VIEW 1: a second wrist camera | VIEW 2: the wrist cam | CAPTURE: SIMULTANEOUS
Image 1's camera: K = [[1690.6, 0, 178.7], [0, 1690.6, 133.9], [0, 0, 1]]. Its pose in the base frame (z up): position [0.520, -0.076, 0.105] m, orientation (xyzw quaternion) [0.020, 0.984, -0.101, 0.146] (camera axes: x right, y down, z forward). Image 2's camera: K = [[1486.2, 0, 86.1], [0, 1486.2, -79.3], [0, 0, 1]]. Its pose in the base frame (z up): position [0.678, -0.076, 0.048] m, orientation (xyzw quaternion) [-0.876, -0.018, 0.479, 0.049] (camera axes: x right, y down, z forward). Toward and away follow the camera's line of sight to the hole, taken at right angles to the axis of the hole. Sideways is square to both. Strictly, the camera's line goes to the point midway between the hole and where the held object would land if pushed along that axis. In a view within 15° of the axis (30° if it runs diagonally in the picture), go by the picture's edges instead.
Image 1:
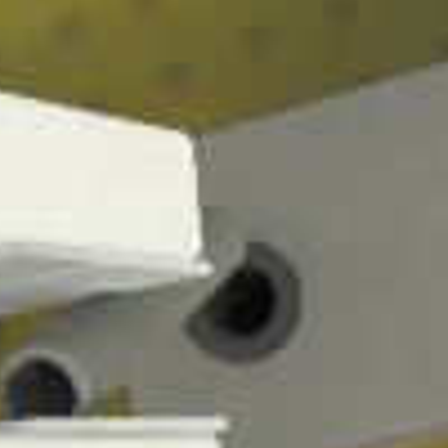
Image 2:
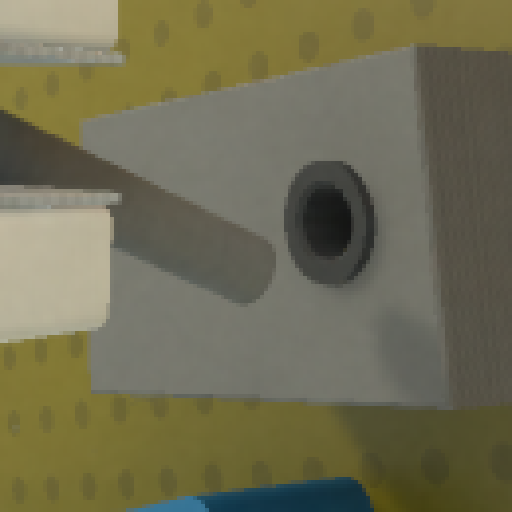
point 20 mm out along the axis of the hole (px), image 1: [179, 277]
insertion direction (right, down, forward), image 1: [0.29, 0.19, 0.94]
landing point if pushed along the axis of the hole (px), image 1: [236, 253]
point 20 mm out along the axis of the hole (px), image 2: [164, 223]
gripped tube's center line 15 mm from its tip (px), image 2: [137, 217]
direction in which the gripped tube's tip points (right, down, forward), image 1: [0.26, -0.16, 0.95]
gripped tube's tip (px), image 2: [250, 270]
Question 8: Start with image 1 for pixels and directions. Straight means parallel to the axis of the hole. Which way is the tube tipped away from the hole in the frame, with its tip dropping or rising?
rising
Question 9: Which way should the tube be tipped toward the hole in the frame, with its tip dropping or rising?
dropping
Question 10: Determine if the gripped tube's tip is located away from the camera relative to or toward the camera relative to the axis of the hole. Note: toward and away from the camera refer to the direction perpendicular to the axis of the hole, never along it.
away
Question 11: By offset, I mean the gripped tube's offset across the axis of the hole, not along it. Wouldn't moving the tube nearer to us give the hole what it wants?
Yes
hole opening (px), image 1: [238, 300]
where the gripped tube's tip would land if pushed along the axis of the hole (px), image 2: [321, 268]
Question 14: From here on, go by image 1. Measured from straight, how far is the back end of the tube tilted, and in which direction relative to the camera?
9°, toward the camera
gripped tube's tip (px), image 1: [211, 241]
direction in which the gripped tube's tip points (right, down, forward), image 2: [0.76, 0.45, 0.47]
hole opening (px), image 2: [323, 222]
